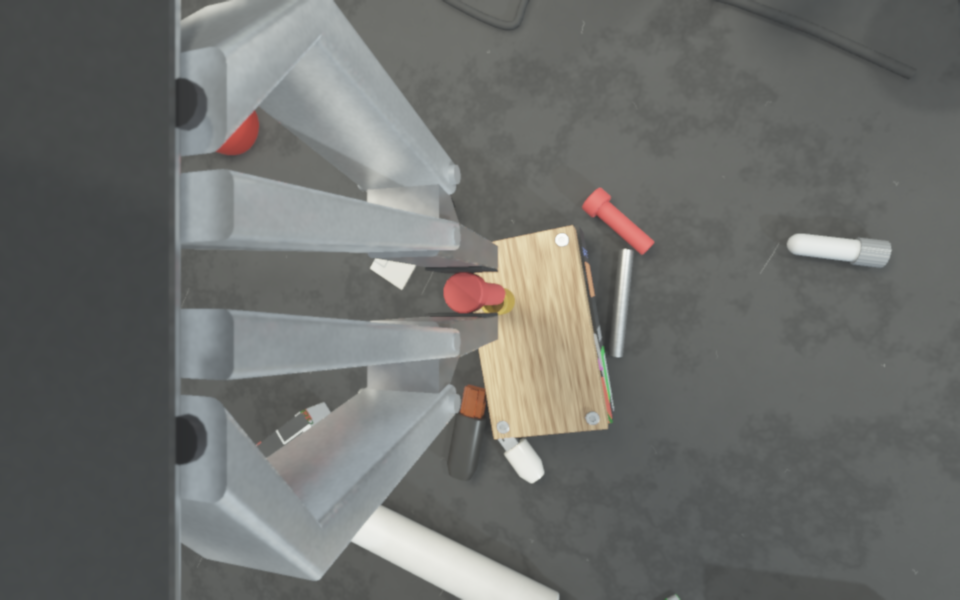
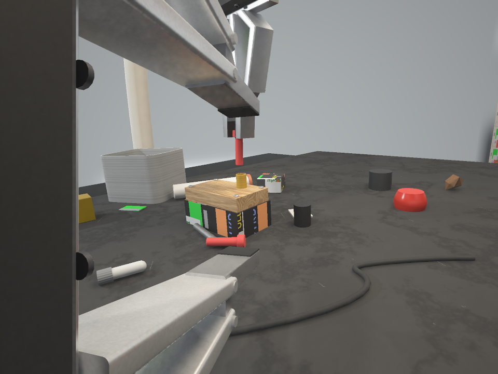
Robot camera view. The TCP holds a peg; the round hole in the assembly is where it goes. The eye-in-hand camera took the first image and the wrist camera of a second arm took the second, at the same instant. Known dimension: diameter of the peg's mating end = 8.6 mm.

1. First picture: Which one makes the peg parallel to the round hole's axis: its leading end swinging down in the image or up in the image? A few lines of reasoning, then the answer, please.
Leading end at [495, 294]
30 mm back along its center line: [471, 292]
If it were straight, that would be at [474, 295]
The difference has a component of 2.3 px up in the image
At about 2.89 px/mm, that's 2.3 / 2.89 = 0.8 mm
Its back end leans asin(0.8 / 30) = 2° that way, so its leading end points down in the image
Final answer: up
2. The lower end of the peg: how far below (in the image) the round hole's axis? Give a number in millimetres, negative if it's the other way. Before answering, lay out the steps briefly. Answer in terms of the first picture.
Leading end at [495, 294], round hole at [493, 301]
Gap along the axis ≈ 11.9 mm
Pushed straight in, it lands at [502, 293]
Its miss has a component of 8.4 px up in the image
Scale that way ≈ 2.33 px/mm
Offset = 8.4 / 2.33 = 3.6 mm
Final answer: -3.6
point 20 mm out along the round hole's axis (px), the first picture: [480, 303]
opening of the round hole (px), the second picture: [241, 173]
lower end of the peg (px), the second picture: [239, 164]
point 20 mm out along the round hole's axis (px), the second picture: [239, 156]
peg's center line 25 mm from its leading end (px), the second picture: [239, 142]
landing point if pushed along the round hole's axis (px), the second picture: [240, 174]
